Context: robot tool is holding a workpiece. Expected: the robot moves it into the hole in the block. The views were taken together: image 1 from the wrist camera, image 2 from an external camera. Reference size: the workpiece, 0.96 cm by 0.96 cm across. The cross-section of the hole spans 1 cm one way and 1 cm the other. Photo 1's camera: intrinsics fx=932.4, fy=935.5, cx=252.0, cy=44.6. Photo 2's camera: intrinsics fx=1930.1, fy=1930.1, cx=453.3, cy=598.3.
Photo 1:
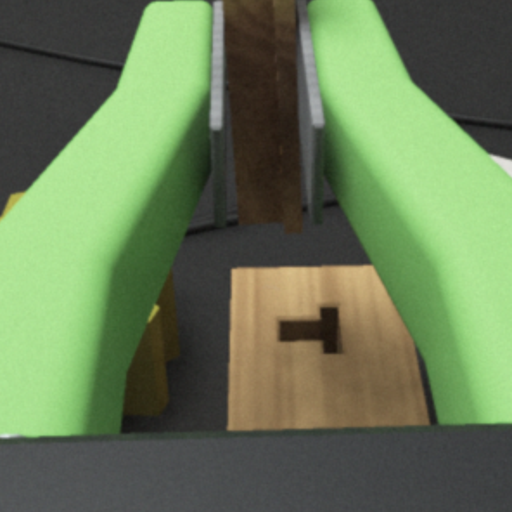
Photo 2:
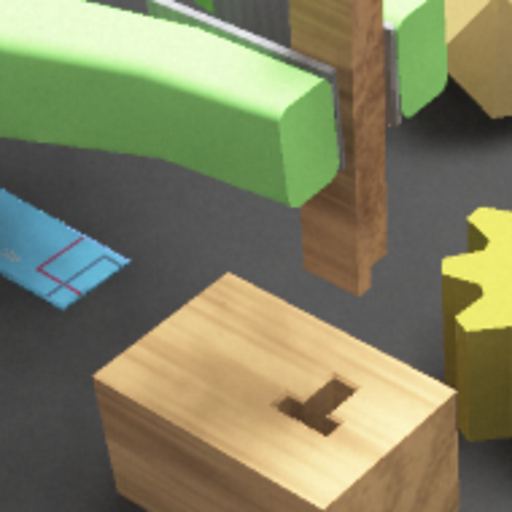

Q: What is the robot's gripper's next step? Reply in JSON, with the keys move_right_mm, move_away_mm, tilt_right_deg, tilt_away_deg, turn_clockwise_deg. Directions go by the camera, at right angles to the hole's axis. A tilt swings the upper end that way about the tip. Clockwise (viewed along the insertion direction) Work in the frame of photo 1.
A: {"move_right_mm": 6.2, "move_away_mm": -2.1, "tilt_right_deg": 2, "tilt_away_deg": -2, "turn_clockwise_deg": 1}
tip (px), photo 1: [269, 214]
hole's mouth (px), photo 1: [310, 328]
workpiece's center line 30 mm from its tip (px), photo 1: [260, 42]
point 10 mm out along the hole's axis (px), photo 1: [310, 282]
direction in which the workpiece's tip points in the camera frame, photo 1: [0.05, 0.88, 0.47]
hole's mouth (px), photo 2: [322, 400]
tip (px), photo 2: [353, 265]
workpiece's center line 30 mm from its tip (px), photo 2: [347, 76]
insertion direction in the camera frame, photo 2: [0.02, 0.65, 0.76]
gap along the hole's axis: 21.9 mm
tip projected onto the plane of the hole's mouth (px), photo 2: [362, 383]
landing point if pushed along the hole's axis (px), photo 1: [272, 318]
